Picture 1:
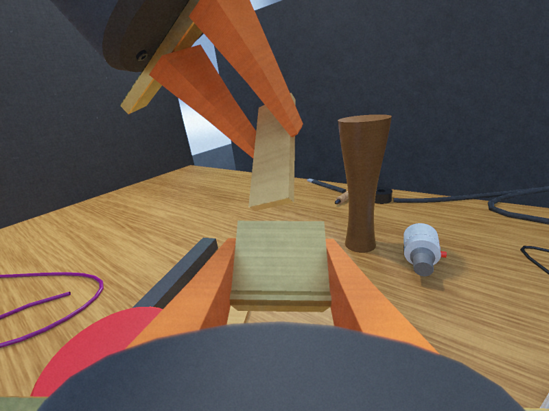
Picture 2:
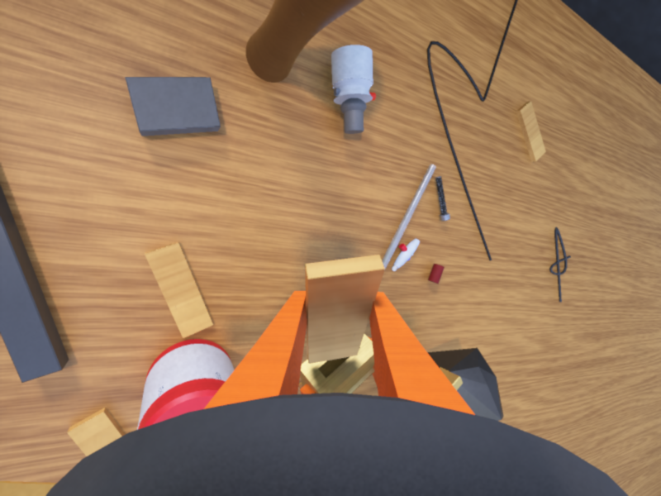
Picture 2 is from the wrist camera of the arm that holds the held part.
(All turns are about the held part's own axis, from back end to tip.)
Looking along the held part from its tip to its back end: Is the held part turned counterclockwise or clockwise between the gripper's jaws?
clockwise
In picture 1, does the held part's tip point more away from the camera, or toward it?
toward
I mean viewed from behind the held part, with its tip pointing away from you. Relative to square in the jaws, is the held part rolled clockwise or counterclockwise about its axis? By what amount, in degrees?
counterclockwise, 12°
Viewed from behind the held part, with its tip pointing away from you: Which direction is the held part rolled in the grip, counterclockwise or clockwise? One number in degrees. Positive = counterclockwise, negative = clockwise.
+12
